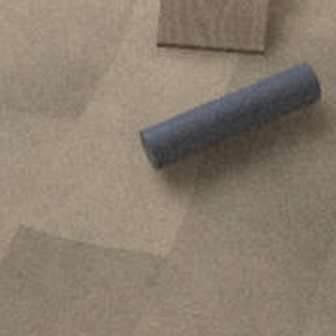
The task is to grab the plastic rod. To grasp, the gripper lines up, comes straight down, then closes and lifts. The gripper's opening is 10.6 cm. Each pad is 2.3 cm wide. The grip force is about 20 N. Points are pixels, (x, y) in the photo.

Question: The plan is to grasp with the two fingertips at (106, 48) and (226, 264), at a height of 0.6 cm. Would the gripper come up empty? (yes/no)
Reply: no
